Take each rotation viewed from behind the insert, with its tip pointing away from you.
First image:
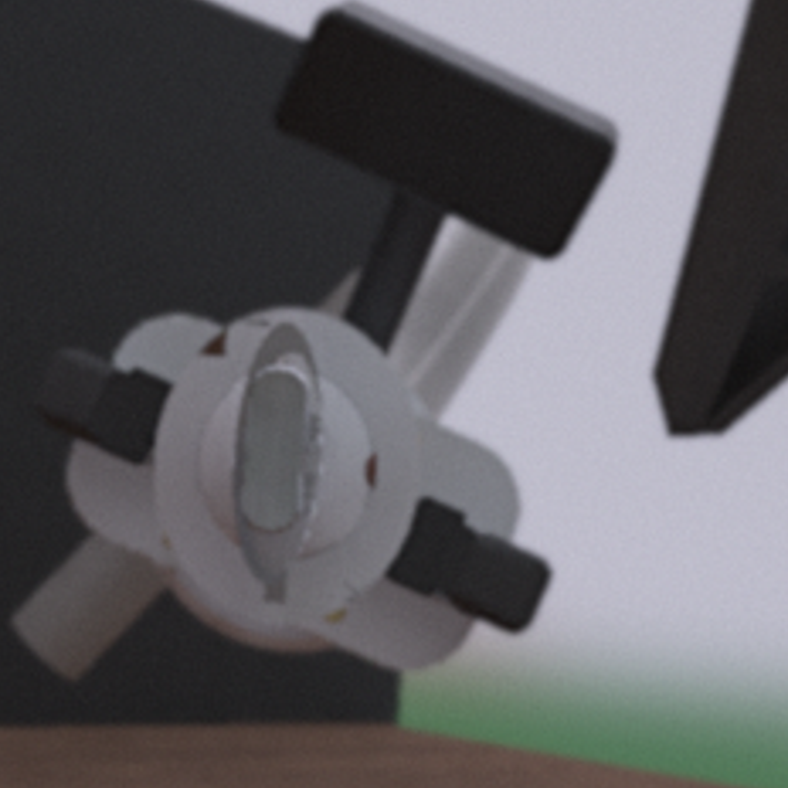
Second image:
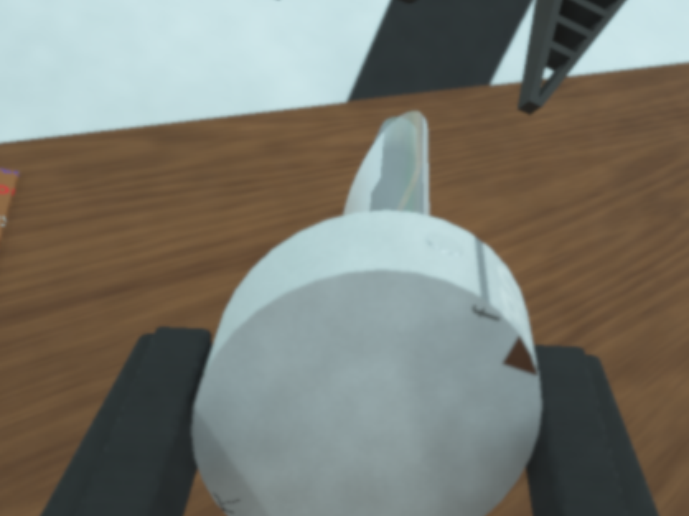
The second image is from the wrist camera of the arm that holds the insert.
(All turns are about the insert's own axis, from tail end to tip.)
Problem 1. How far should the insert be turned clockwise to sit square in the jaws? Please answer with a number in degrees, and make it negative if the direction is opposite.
-19.7
